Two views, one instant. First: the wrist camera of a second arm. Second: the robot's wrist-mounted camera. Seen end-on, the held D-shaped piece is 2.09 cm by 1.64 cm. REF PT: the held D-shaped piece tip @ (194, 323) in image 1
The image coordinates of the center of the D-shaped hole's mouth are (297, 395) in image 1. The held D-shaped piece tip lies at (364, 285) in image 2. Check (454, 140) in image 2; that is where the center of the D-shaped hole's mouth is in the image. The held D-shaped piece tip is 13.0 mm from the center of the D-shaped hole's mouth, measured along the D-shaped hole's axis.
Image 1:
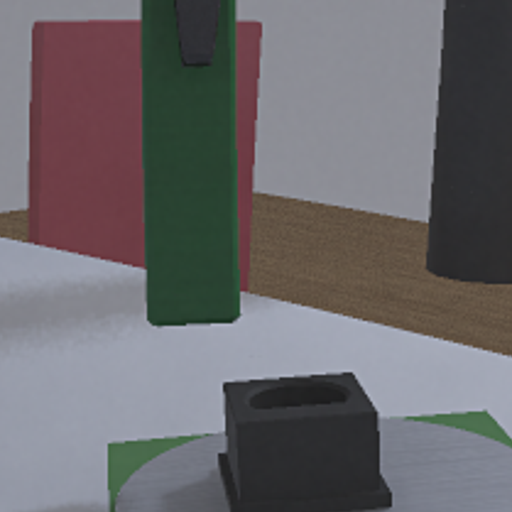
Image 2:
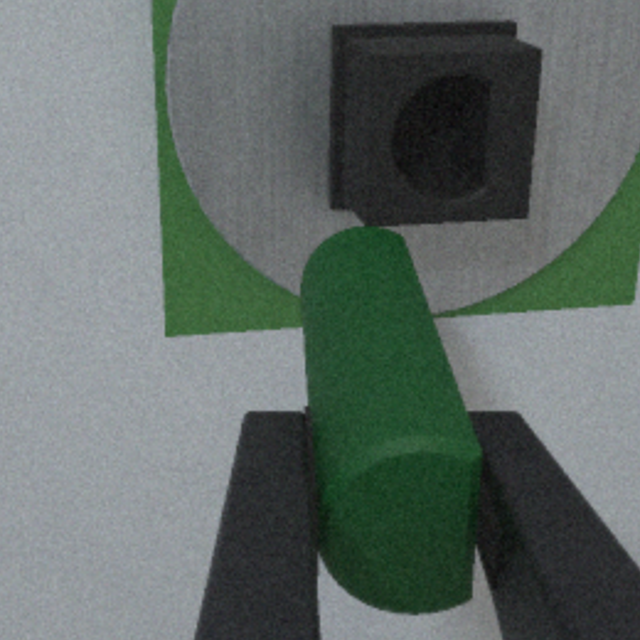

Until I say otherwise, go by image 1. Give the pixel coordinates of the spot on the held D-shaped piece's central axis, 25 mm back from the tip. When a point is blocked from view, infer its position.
(190, 210)
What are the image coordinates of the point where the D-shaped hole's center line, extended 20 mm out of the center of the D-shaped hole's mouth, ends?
(294, 305)
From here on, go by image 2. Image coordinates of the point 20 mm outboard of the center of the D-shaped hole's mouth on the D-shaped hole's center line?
(496, 170)
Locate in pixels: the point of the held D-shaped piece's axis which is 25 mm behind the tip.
(377, 342)
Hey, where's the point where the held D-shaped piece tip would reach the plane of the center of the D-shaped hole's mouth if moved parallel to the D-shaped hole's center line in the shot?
(345, 259)
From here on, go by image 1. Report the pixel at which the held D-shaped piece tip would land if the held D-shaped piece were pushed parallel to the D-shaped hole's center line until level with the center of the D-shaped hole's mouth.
(197, 379)
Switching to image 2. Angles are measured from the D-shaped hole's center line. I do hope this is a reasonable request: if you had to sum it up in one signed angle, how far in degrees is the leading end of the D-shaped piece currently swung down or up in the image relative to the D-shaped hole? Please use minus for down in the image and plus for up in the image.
-2°
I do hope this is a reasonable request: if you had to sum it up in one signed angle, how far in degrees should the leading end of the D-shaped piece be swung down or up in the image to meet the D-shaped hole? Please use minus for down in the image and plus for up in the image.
+2°
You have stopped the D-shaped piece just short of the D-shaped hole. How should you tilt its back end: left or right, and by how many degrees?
Right, 11°
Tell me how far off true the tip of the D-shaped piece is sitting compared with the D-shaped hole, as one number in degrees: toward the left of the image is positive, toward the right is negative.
-11°
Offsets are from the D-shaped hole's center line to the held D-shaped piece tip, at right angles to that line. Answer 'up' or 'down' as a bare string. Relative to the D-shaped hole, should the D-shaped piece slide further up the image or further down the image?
up
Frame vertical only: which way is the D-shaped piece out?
Toward the bottom
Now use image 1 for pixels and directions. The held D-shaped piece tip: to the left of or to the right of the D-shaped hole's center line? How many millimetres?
21.8 mm left
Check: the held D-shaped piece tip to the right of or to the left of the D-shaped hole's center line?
Left
